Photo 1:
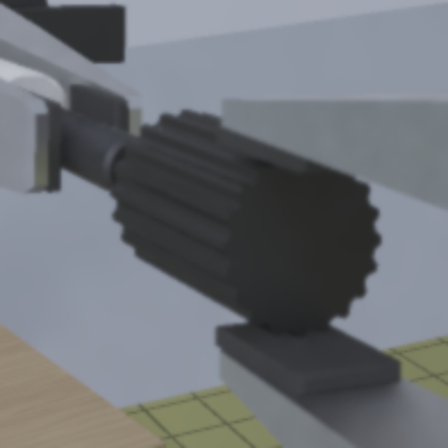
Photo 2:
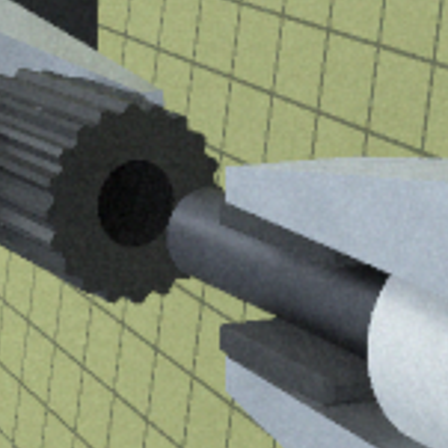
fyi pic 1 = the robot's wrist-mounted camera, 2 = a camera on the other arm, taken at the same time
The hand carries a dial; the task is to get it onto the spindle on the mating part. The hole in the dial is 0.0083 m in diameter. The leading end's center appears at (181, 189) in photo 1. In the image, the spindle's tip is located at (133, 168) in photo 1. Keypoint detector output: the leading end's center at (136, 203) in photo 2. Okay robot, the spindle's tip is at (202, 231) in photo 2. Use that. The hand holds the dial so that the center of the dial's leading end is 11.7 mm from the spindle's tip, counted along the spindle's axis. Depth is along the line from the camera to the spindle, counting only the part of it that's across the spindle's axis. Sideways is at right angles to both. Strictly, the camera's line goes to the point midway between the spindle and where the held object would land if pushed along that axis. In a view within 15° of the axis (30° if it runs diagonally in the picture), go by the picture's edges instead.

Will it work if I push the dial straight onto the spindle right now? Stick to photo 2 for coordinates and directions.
Yes. It's lined up and straight, so slide it straight on.
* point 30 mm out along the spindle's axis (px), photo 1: (272, 229)
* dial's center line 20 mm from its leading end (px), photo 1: (282, 233)
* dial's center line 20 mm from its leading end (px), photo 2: (40, 163)
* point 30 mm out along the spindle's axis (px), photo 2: (48, 166)
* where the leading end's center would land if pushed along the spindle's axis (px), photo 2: (202, 231)
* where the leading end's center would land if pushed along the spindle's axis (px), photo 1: (133, 168)
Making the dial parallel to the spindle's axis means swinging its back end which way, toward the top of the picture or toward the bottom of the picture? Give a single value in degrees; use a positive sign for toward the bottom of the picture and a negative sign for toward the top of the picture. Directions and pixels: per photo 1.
0.0
